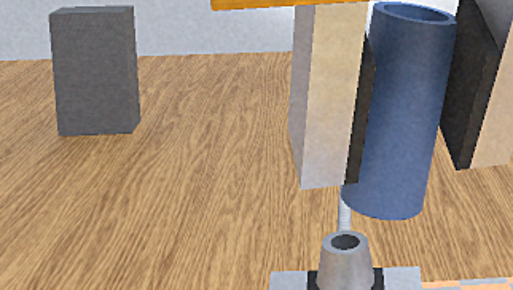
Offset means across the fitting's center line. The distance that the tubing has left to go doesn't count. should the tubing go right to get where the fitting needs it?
no
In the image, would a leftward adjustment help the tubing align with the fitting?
Yes
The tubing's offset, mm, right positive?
4.8 mm
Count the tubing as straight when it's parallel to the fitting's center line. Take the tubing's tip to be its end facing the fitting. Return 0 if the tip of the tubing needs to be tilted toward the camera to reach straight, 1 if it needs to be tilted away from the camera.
1
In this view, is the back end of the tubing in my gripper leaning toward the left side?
No
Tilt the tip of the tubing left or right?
Right
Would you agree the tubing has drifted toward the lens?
Yes
